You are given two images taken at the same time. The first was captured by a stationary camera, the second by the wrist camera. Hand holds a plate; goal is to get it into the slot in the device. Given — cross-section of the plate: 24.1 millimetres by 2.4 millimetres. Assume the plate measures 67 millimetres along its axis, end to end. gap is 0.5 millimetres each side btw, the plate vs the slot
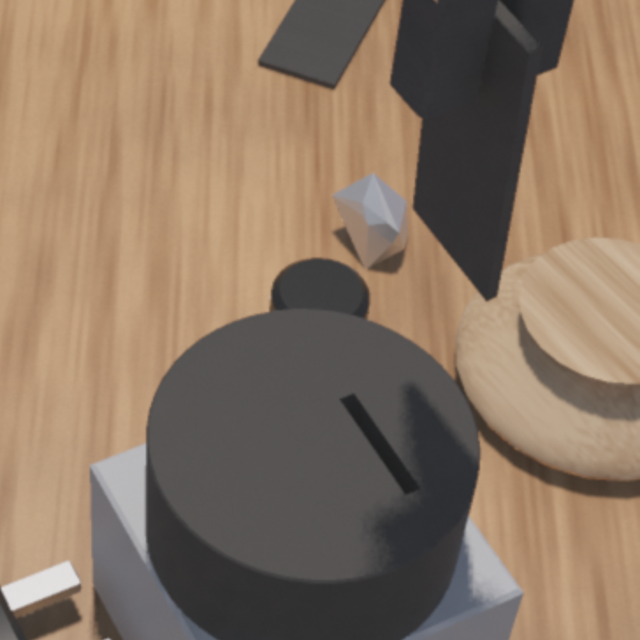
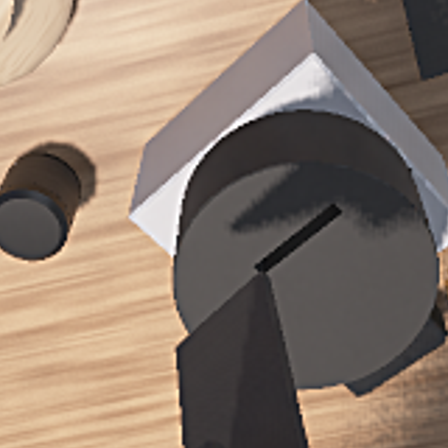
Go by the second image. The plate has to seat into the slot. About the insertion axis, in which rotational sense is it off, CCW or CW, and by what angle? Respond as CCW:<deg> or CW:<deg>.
CCW:2

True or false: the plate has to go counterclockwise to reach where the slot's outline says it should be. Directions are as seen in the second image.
False.

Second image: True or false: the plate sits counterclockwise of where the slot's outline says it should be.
True.

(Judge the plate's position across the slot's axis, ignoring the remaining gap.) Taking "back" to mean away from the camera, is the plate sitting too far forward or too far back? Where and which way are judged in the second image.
too far forward

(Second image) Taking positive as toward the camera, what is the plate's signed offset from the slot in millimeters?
+6.5 mm

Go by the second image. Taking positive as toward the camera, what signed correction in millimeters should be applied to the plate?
-6.5 mm

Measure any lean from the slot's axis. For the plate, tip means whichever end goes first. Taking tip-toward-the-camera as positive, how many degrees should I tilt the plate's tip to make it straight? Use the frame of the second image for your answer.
-2 degrees

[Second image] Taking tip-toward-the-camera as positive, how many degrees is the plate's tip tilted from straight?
2 degrees

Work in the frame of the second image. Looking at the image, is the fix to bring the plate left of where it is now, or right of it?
The fix is to bring it right.

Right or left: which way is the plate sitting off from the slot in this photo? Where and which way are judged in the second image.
left

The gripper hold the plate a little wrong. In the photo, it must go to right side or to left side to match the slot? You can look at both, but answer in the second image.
Right side

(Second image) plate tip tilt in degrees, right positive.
-6

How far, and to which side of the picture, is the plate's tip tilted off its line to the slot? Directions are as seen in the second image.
6° to the left

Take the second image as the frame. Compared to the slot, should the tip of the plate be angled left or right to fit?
Right.
